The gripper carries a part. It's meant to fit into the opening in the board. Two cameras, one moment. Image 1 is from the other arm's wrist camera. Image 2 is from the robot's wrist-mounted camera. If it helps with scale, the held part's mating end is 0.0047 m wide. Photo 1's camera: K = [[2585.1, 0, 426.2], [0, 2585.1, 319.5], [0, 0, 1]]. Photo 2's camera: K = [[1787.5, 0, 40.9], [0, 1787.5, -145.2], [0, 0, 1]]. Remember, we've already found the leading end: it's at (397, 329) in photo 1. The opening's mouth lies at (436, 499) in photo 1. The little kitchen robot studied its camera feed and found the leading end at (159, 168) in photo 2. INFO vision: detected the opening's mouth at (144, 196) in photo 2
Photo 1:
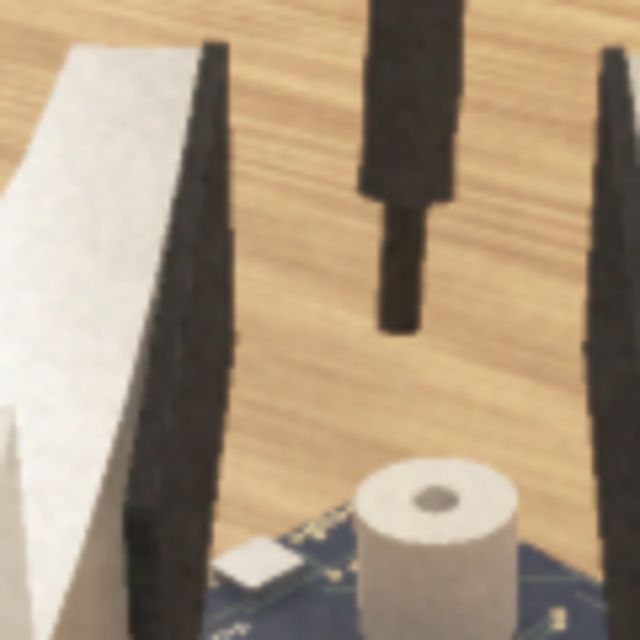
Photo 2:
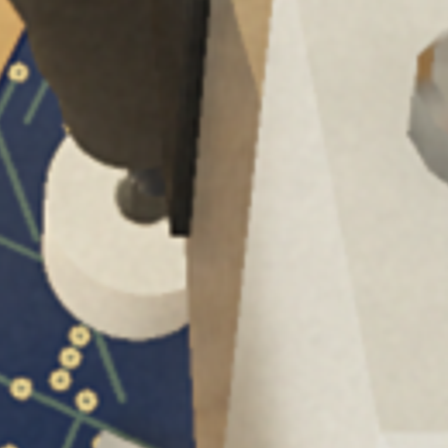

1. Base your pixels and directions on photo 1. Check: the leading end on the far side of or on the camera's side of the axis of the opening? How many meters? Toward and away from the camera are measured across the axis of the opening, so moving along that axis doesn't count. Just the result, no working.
0.002 m to the far side

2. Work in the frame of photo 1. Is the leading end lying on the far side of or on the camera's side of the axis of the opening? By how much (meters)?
0.002 m to the far side

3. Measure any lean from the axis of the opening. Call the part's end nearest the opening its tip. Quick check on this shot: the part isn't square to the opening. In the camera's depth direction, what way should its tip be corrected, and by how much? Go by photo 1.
Away from the camera, 10°

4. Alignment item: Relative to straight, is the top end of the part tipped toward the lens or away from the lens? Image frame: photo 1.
The top end is tipped 10° away from the lens.

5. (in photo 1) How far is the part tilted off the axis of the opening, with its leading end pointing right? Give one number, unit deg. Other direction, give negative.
-5

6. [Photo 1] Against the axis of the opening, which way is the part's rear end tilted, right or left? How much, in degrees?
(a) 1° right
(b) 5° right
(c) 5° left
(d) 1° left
b
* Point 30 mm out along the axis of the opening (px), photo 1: (431, 243)
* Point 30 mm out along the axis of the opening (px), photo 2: (171, 66)
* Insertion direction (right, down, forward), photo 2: [-0.01, 0.48, 0.88]
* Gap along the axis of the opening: 0.019 m
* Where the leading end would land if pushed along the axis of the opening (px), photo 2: (143, 241)
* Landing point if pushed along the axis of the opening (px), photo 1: (401, 491)
